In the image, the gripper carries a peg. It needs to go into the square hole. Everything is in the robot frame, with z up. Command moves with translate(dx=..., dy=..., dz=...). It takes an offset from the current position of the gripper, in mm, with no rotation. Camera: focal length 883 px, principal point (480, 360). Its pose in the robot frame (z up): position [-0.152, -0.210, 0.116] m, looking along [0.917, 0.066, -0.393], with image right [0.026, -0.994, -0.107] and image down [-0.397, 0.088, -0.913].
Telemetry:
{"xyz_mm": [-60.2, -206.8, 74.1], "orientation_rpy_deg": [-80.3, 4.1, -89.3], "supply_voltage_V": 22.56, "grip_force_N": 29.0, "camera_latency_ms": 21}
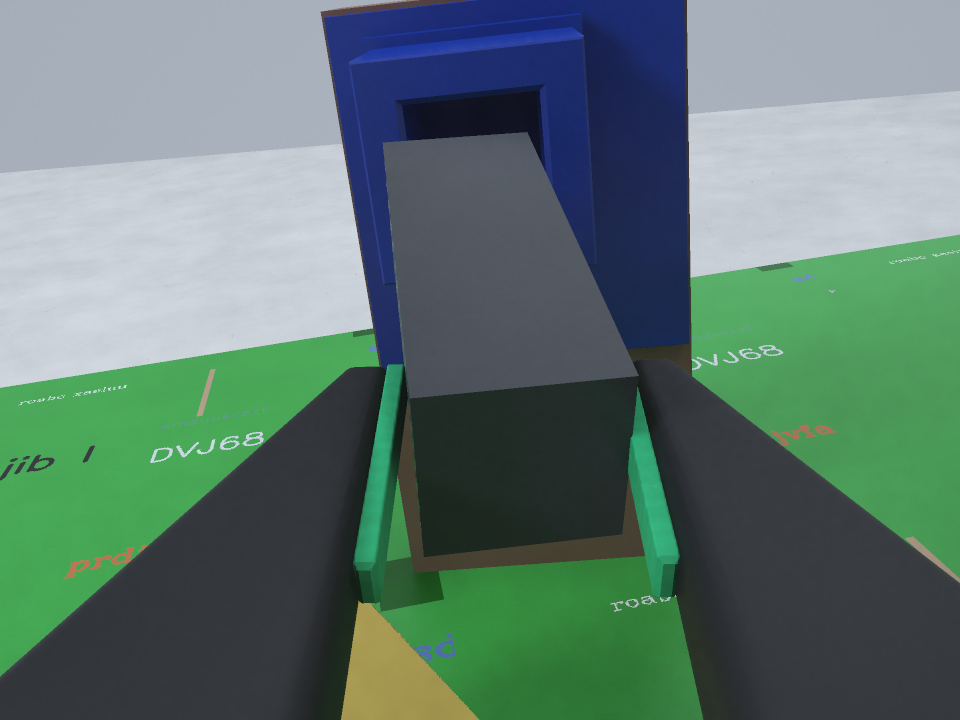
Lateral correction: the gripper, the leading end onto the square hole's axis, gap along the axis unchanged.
translate(dx=0.0, dy=-2.9, dz=2.3)

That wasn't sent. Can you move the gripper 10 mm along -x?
translate(dx=-10.0, dy=0.0, dz=0.0)
